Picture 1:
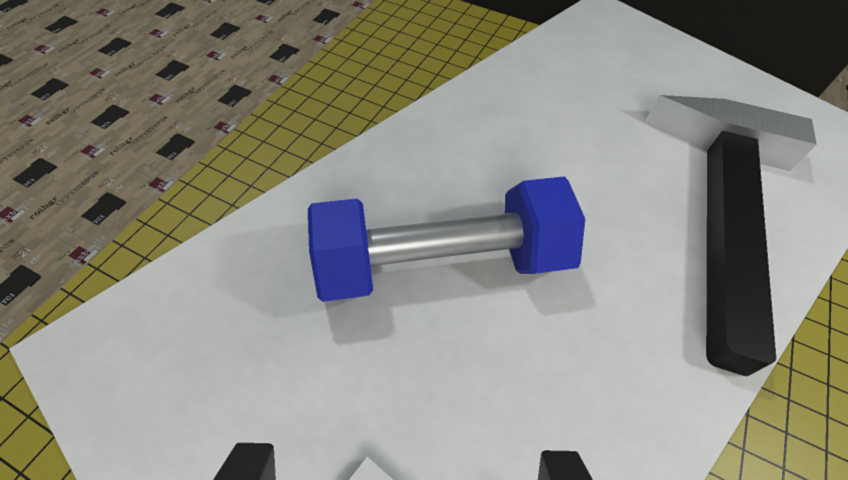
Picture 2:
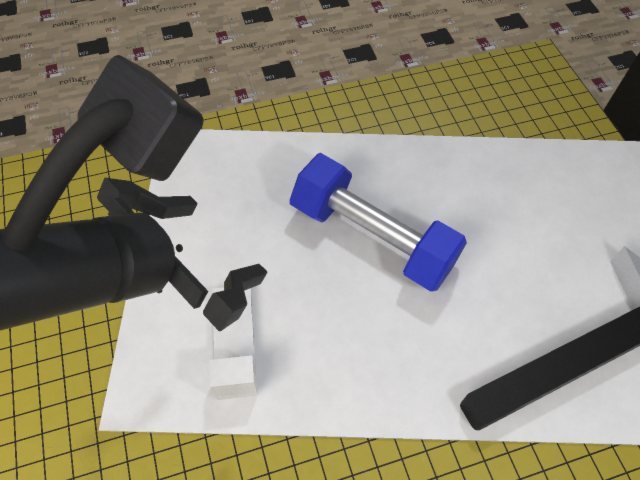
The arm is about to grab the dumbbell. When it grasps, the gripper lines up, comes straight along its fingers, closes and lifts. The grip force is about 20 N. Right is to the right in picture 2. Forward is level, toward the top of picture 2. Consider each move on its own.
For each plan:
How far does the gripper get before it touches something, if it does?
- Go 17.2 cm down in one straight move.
About 12.4 cm
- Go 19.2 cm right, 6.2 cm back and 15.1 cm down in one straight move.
About 21.9 cm
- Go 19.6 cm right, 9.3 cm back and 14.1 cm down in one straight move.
All the way
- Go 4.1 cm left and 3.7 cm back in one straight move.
All the way
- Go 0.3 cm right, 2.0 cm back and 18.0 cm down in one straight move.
About 12.1 cm
